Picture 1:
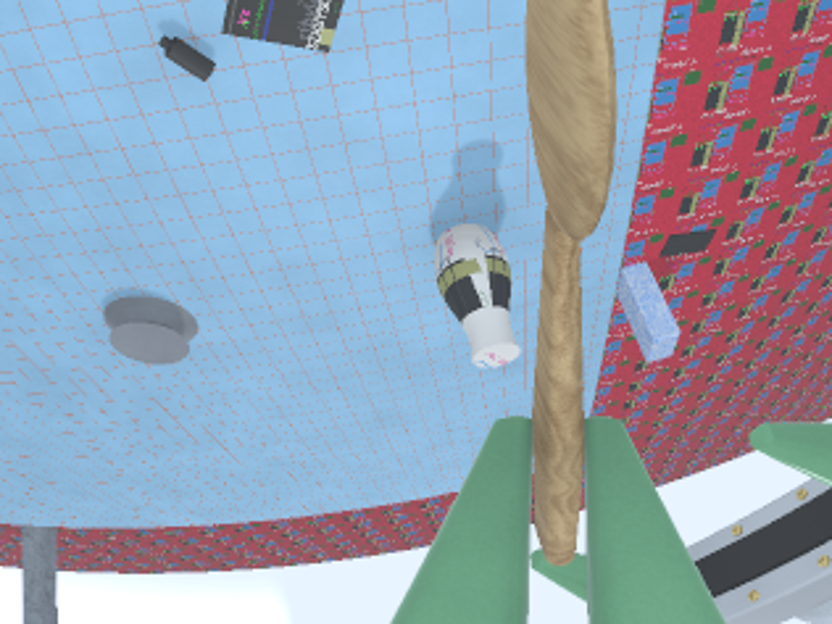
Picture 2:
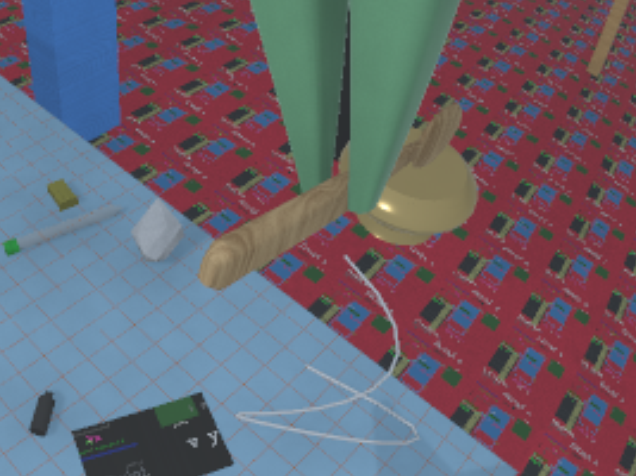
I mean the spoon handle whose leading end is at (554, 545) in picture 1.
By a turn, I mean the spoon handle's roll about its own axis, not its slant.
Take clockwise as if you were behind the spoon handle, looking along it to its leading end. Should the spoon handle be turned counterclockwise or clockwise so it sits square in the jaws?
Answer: Clockwise
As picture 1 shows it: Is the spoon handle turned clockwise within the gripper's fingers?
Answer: No
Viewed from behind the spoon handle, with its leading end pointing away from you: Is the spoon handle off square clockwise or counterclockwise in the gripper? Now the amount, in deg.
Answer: Counterclockwise, 17.6°
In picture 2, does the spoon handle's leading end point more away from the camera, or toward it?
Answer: Toward
